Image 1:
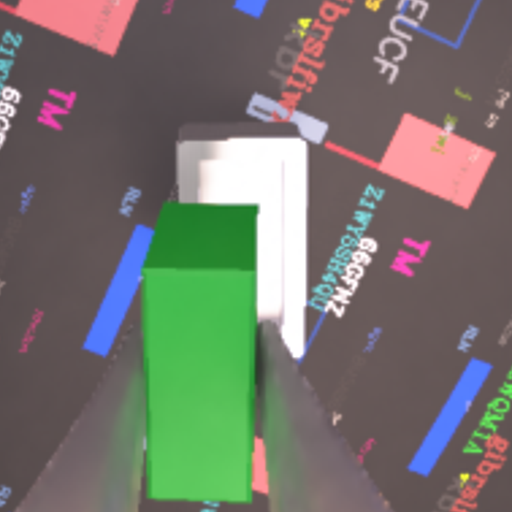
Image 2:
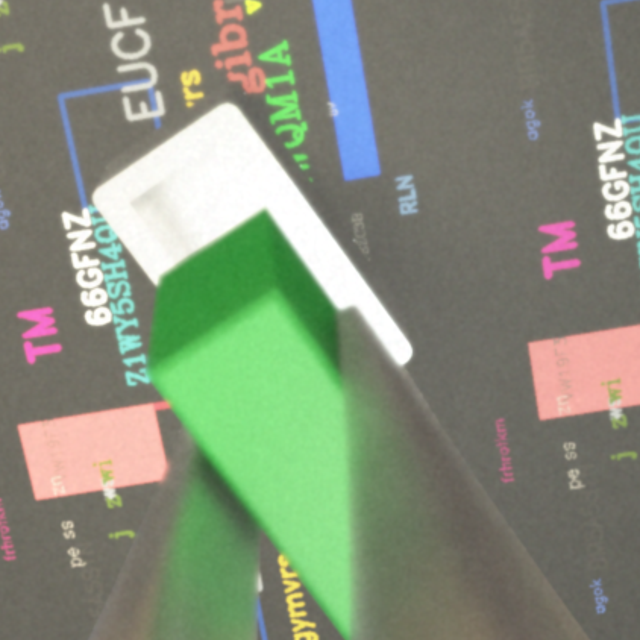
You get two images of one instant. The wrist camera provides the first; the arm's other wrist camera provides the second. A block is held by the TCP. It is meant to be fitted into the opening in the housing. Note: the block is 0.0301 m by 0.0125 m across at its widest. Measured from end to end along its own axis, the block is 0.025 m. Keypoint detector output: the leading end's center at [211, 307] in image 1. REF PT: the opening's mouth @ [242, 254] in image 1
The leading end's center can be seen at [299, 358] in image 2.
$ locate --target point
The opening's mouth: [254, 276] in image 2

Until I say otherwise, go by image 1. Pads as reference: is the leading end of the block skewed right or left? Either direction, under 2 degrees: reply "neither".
right
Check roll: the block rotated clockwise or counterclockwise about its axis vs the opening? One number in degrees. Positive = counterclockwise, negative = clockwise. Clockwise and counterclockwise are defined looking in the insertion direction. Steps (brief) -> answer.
Across its leading end, its midline runs from [170, 306] to [253, 308]
Matched to the opening, that would run from [170, 306] to [253, 307]
So it's rolled about 1° clockwise
Final answer: -1
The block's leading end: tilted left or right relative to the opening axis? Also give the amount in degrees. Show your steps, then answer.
Leading end at [211, 307]
20 mm back along its center line: [201, 374]
If it were straight, that would be at [213, 374]
The difference has a component of 11.4 px left
At about 8.5 px/mm, that's 11.4 / 8.5 = 1.3 mm
Its tail end leans asin(1.3 / 20) = 4° that way, so its leading end points right
Final answer: right, 4 degrees
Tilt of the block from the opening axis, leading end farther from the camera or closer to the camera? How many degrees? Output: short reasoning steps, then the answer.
Leading end at [211, 307]
20 mm back along its center line: [201, 374]
If it were straight, that would be at [213, 374]
The difference has a component of 1.1 px closer to the camera
At about 7.5 px/mm, that's 1.1 / 7.5 = 0.1 mm
Its tail end leans asin(0.1 / 20) = 0° that way
Final answer: 0 degrees
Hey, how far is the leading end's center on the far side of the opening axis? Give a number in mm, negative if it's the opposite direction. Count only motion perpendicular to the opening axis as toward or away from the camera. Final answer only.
-2.3
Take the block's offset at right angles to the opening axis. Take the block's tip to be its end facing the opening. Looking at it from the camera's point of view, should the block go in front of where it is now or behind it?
behind
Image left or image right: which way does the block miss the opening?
Image left
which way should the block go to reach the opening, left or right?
right
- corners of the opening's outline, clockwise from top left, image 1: [198, 161], [284, 159], [283, 340], [202, 342]
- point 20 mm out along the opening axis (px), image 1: [247, 303]
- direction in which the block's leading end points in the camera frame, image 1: [0.07, -0.25, 0.97]
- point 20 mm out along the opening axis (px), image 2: [247, 346]
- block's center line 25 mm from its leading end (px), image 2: [316, 477]
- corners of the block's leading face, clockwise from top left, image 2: [167, 274], [264, 210], [427, 439], [333, 500]
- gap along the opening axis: 25.7 mm
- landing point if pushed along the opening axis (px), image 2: [300, 266]
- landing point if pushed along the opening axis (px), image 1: [210, 242]
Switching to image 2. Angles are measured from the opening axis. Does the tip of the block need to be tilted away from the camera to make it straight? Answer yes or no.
no
